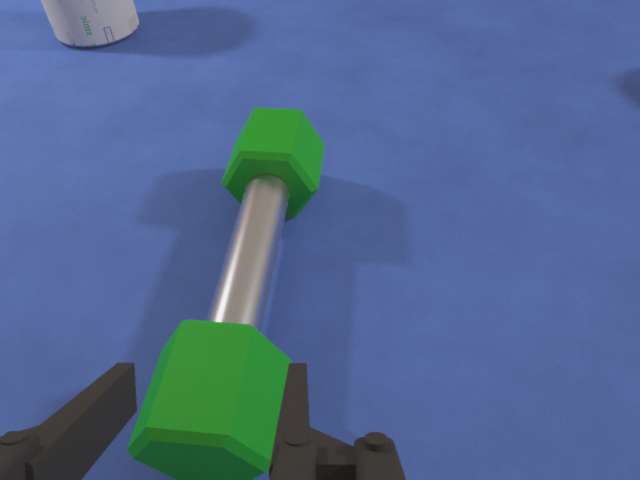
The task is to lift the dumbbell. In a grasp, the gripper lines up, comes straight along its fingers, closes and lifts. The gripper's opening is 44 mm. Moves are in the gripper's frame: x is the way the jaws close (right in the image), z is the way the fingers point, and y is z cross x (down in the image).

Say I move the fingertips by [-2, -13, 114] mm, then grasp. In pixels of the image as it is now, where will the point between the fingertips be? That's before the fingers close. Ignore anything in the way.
[258, 267]

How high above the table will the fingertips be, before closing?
11 mm

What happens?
It's held firmly, and lifts cleanly.
